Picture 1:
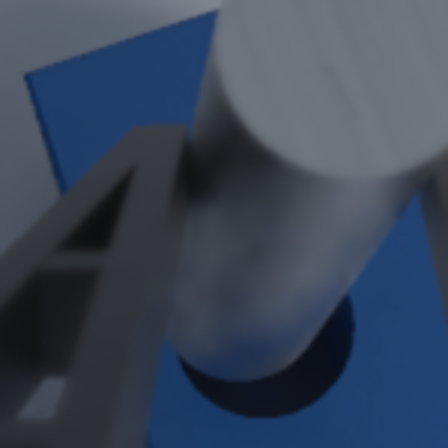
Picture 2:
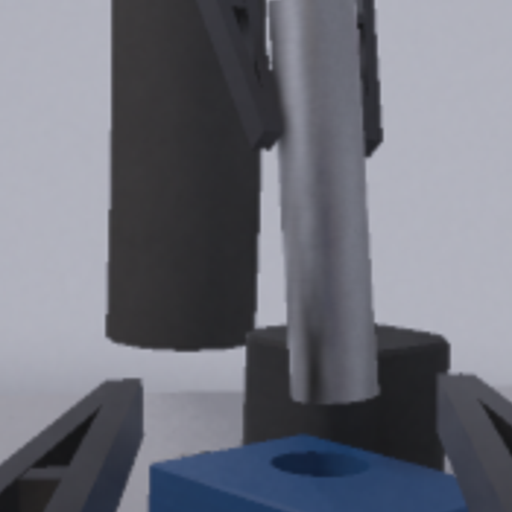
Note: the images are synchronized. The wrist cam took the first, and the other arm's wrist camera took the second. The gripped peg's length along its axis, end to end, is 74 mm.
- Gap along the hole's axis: 13 mm
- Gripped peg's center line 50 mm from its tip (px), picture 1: (303, 152)
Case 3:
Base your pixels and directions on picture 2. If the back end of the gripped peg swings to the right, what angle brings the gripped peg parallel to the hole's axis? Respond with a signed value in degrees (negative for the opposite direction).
+6
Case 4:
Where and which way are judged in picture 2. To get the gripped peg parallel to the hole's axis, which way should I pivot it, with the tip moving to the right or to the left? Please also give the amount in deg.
Left, 6°
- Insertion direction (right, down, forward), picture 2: [-0.04, 1.00, 0.06]
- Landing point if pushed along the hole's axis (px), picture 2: (332, 462)
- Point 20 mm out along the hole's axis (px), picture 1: (266, 275)
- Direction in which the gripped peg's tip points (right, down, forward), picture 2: [0.06, 1.00, 0.06]
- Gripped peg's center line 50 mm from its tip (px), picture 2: (319, 128)
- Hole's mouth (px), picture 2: (320, 463)
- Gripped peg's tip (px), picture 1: (239, 294)
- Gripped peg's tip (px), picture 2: (335, 394)
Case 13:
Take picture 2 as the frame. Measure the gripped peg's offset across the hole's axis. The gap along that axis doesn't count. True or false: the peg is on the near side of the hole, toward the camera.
False
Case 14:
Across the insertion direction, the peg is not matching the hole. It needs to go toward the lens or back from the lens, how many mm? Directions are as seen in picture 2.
Toward the lens, 1 mm.
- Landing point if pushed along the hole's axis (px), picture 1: (239, 326)
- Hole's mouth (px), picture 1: (264, 325)
